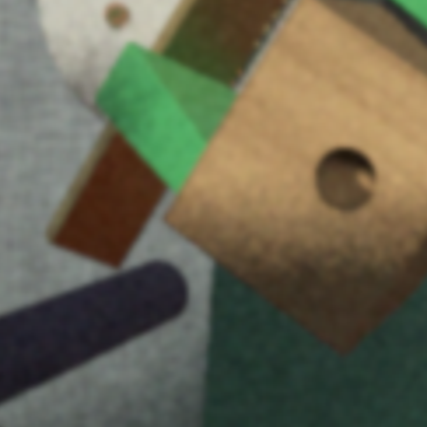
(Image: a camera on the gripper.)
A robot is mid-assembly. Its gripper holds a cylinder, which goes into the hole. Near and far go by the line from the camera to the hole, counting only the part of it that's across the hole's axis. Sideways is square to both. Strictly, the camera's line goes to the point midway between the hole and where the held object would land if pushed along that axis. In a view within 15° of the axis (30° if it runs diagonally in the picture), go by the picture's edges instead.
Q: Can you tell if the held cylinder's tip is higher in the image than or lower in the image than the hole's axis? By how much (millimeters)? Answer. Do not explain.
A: 3.4 mm lower
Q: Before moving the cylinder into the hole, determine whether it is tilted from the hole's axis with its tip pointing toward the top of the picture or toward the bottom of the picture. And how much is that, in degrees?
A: 0 degrees
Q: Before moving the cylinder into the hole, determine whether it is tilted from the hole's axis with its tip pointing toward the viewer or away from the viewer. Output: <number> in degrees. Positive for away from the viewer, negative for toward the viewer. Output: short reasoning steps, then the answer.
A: If it were straight, the cylinder would be seen about 28° from end-on
It's seen about 27° from end-on
Its back end leans 28 - 27 = 1° toward the viewer, so its tip points away from the viewer
Final answer: 1
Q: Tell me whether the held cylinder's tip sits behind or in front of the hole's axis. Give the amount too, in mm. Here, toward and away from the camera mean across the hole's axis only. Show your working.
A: Tip at [159, 291], hole at [345, 179]
Gap along the axis ≈ 17.4 mm
Pushed straight in, it lands at [220, 263]
Its miss has a component of 148.7 px away from the viewer
Scale that way ≈ 7.87 px/mm
Offset = 148.7 / 7.87 = 18.9 mm
Final answer: 18.9 mm behind
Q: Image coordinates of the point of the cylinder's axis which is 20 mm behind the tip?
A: [71, 329]
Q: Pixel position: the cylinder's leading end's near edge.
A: [186, 280]
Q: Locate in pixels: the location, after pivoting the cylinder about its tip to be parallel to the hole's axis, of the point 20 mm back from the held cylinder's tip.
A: [69, 331]
